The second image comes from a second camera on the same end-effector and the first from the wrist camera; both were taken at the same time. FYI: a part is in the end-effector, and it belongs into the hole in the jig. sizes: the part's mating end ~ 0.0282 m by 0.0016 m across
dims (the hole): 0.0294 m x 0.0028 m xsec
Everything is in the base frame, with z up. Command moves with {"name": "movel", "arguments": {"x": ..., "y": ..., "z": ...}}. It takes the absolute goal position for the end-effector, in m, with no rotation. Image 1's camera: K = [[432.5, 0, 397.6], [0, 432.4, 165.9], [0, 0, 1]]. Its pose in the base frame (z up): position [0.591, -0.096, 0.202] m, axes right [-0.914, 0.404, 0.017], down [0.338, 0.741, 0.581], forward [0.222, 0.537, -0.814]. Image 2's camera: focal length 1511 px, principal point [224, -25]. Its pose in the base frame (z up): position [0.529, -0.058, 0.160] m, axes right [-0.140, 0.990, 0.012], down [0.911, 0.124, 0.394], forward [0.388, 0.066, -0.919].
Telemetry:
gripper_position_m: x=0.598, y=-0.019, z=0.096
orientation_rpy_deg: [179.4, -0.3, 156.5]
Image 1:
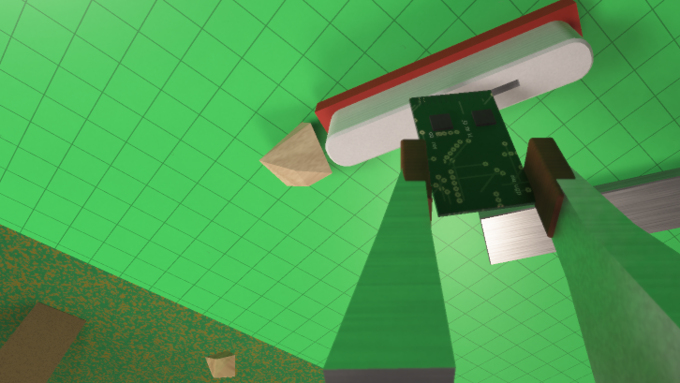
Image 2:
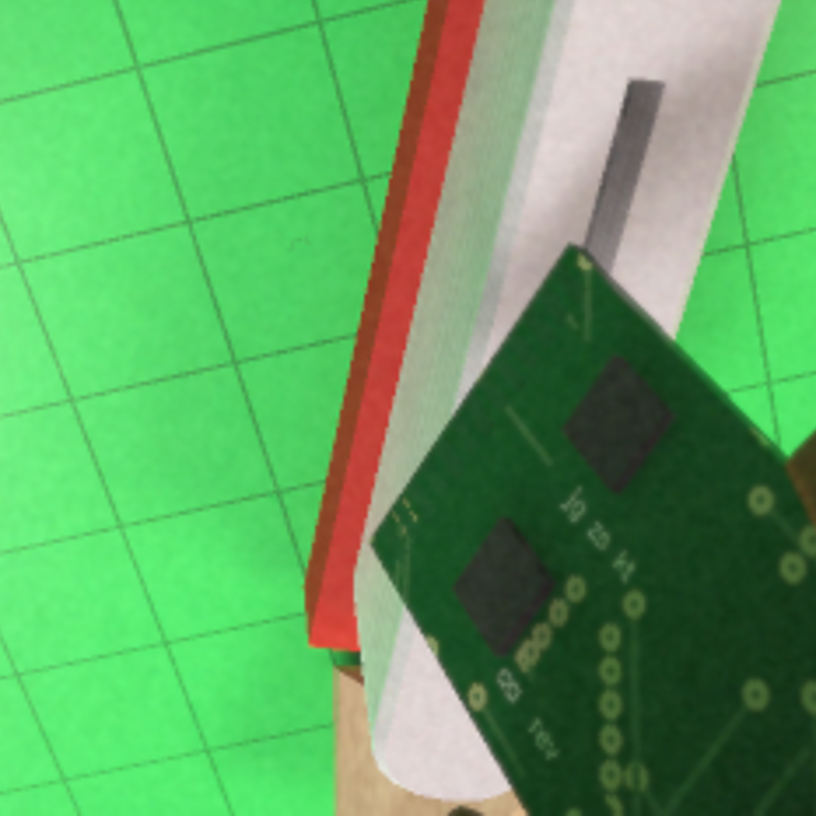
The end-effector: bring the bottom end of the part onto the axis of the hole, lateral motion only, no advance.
{"name": "movel", "arguments": {"x": 0.589, "y": -0.009, "z": 0.096}}
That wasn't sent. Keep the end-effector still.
{"name": "movel", "arguments": {"x": 0.598, "y": -0.019, "z": 0.096}}
